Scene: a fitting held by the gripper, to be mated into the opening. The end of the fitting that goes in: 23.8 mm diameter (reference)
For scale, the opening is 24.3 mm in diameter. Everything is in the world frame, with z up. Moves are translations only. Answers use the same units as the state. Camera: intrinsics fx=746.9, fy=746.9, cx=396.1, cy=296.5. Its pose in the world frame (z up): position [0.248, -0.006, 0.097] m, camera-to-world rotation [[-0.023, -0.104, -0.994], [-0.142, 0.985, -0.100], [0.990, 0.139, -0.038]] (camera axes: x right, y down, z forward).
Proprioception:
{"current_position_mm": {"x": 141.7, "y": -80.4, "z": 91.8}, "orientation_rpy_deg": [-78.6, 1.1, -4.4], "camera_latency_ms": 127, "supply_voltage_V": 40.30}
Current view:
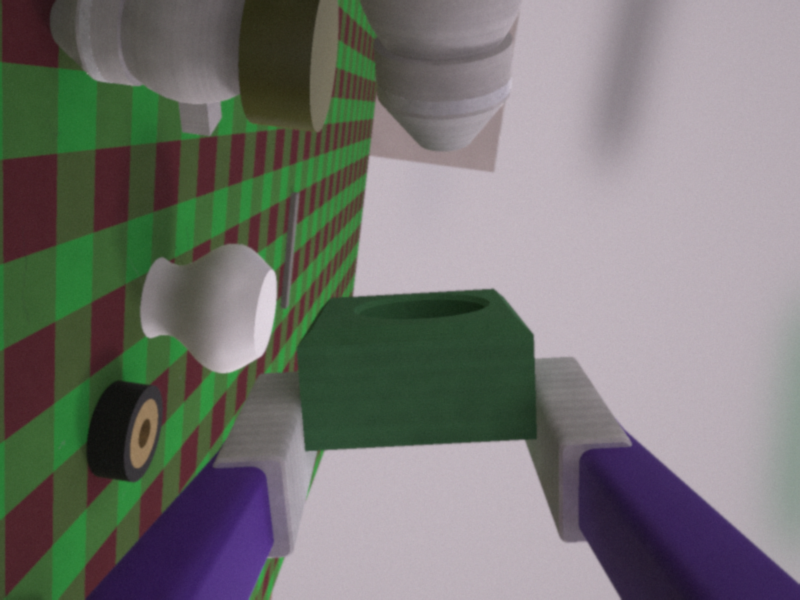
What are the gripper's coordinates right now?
{"x": 141.7, "y": -80.4, "z": 91.8}
